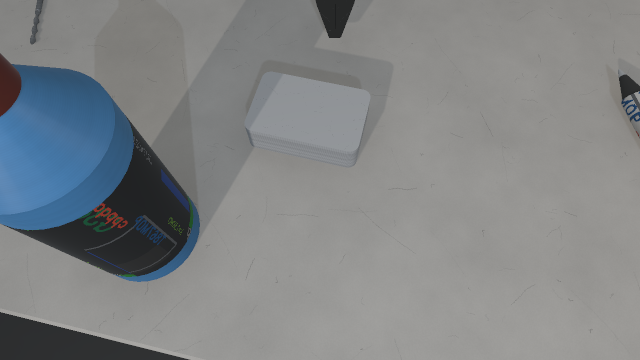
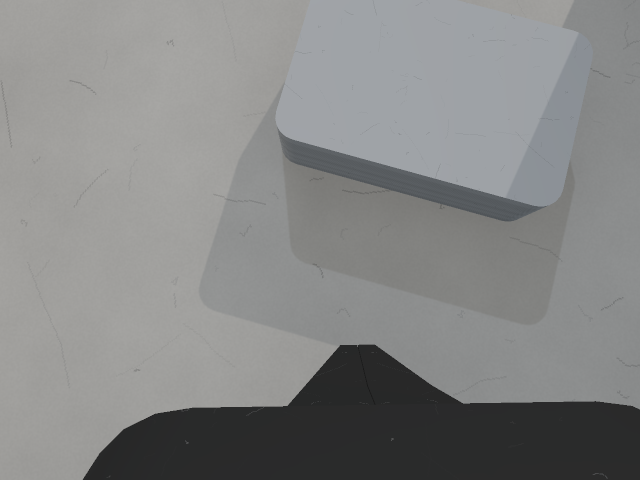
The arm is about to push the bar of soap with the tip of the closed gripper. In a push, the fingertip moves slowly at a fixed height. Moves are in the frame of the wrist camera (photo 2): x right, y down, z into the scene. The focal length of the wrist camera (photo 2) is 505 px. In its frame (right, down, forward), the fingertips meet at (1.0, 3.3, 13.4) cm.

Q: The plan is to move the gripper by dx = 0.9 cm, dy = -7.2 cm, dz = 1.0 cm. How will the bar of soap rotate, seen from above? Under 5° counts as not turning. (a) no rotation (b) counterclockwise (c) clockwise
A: c

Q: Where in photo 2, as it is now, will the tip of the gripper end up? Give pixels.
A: (387, 102)

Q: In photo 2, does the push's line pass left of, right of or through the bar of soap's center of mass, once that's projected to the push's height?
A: Left of it

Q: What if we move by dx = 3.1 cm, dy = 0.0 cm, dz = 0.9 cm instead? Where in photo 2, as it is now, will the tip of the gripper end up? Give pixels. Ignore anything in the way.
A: (463, 357)
